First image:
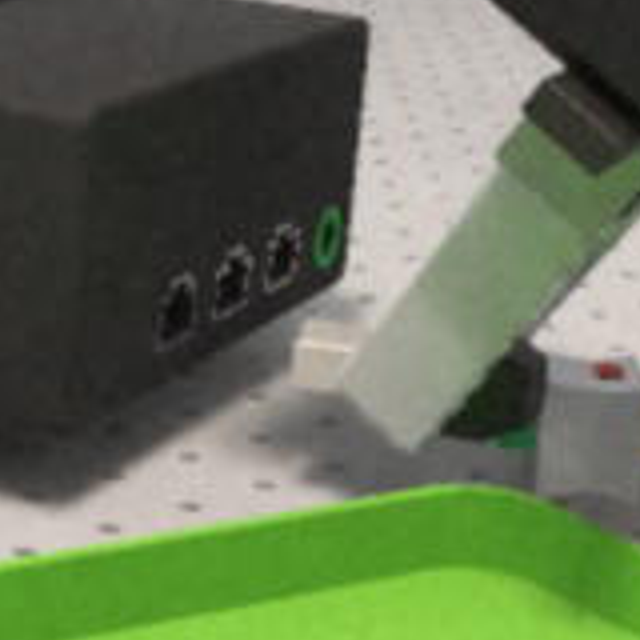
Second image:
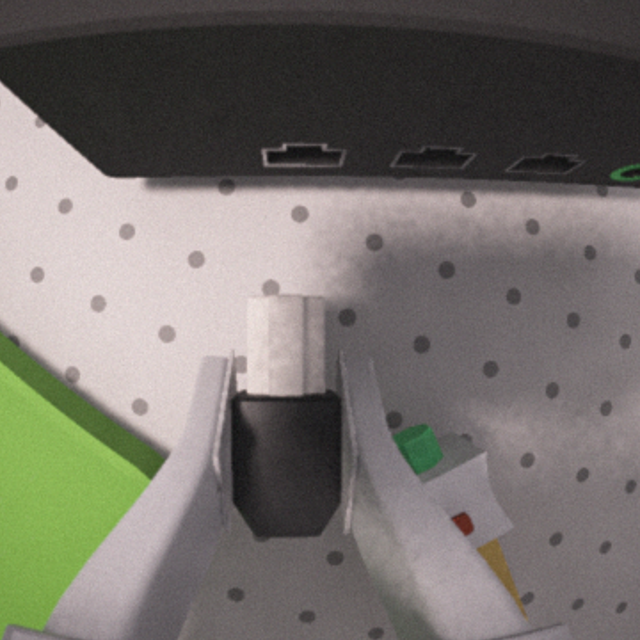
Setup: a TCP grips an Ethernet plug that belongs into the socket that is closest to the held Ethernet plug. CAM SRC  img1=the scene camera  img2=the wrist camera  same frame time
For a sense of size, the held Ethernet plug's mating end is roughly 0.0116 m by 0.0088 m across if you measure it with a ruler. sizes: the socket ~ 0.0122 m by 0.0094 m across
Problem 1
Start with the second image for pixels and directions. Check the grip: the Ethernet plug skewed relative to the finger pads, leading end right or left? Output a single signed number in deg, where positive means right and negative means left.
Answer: 0
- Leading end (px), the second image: (286, 298)
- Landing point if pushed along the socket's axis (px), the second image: (286, 160)
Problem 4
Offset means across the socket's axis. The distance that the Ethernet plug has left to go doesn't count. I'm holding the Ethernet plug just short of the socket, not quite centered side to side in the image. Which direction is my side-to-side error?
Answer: Leftward.
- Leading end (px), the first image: (304, 355)
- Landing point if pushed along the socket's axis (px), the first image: (168, 329)
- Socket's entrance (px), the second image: (303, 157)
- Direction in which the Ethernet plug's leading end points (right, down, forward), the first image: [-0.96, -0.11, 0.26]
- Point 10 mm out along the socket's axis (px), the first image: (236, 328)
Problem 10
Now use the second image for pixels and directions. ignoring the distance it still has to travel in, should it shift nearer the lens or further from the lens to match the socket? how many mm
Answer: nearer the lens, 1.3 mm
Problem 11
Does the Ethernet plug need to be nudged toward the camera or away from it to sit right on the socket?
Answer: Toward it
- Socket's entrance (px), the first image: (177, 317)
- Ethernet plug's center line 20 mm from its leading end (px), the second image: (286, 424)
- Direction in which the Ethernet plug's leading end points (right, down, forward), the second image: [-0.01, -0.98, 0.19]
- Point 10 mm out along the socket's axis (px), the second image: (304, 216)
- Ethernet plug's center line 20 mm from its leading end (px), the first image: (427, 374)
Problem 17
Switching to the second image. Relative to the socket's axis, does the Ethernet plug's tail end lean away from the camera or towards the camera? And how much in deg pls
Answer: 2 deg towards
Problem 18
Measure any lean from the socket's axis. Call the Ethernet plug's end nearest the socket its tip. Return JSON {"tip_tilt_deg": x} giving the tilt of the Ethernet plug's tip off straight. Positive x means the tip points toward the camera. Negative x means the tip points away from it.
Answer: {"tip_tilt_deg": -2}
